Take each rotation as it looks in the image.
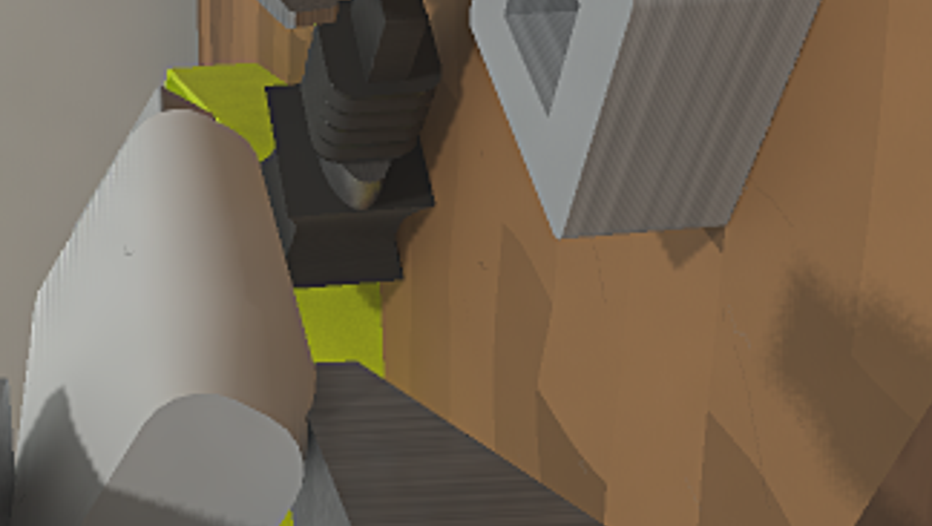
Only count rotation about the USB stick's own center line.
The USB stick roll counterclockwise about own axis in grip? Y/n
no
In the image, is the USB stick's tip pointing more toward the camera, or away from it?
away
